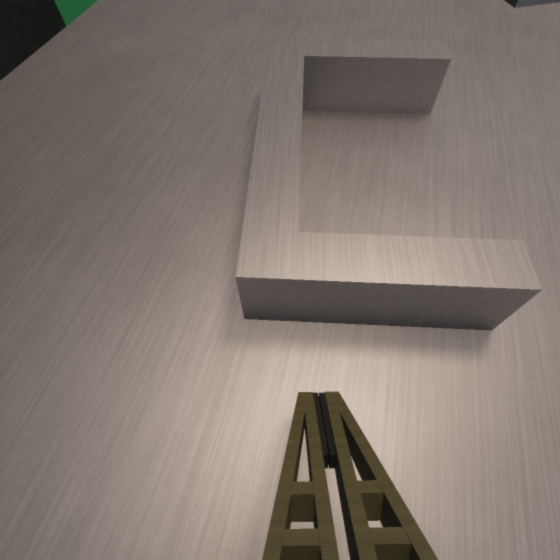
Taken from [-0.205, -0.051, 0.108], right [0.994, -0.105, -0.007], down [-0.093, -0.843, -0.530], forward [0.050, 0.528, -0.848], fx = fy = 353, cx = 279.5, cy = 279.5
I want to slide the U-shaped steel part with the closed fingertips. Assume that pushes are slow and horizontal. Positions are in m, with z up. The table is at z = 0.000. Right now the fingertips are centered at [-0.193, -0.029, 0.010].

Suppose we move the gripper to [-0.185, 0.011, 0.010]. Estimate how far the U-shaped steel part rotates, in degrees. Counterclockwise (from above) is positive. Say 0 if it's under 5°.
0
